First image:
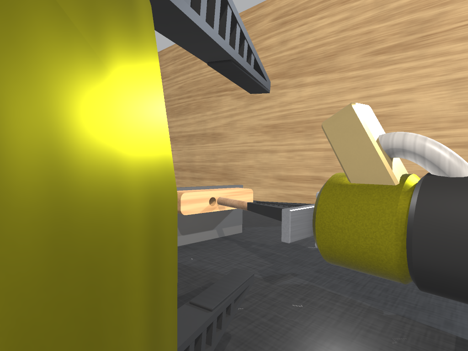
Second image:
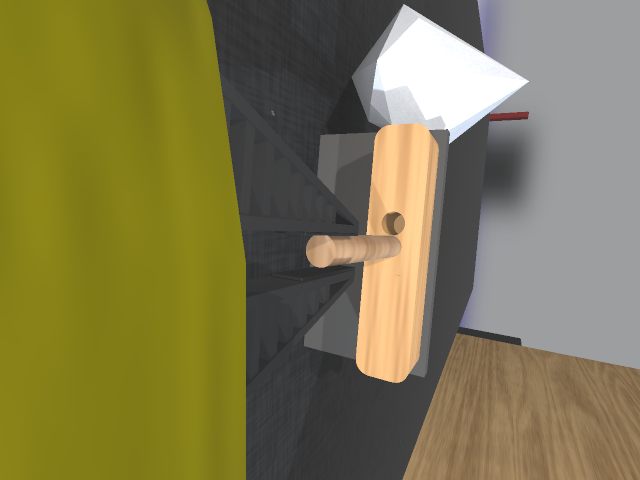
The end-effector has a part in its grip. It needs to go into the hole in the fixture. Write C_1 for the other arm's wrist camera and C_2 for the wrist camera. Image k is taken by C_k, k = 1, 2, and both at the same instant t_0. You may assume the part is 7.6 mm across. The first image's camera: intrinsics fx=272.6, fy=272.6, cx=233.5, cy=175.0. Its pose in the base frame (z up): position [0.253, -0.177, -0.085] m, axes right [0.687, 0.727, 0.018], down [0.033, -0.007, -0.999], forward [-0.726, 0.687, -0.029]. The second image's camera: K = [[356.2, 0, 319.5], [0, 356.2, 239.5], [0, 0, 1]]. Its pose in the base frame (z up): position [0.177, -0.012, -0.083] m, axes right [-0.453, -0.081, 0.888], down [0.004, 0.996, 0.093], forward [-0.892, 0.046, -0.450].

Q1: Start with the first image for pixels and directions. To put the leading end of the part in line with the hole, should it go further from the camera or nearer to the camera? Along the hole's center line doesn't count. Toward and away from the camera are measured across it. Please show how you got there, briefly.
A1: The first image: tip at [220, 200], hole at [212, 201]
The second image: tip at [390, 246], hole at [393, 223]
Let g be the gap along the axis, d the offset away from the first image's camera, and s the offset downward in the first image
s ≈ -1.8 mm
In the first image it looks 6.9 mm out along the axis: 0.64 g + 0.77 d = 6.9
In the second image it looks 8.1 mm across the axis (down is positive): 0.99 d - 0.13 s = 8.1
Solving: g = 1.2 mm, d = 7.9 mm
Answer: Nearer
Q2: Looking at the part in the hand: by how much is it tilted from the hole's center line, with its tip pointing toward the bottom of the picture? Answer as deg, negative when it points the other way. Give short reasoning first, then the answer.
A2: Tip at [220, 200]
30 mm back along its center line: [242, 205]
If it were straight, that would be at [242, 204]
The difference has a component of 0.8 px toward the bottom of the picture
At about 1.14 px/mm, that's 0.8 / 1.14 = 0.7 mm
Its tail end leans asin(0.7 / 30) = 1° that way, so its tip points toward the top of the picture
Answer: -1
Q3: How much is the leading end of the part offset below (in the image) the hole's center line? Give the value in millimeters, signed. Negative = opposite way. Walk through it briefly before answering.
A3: Tip at [220, 200], hole at [212, 201]
Gap along the axis ≈ 1.3 mm
Pushed straight in, it lands at [219, 200]
Its miss has a component of 1.9 px toward the top of the picture
Scale that way ≈ 1.05 px/mm
Offset = 1.9 / 1.05 = 1.8 mm
Answer: -1.8
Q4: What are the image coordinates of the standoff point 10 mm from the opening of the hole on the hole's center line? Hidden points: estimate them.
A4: [219, 202]
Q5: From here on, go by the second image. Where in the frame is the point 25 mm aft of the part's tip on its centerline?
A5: [365, 247]
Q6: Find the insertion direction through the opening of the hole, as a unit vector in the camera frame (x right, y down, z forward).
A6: [0.45, 0.00, 0.89]
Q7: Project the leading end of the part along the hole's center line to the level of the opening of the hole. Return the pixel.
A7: [391, 246]
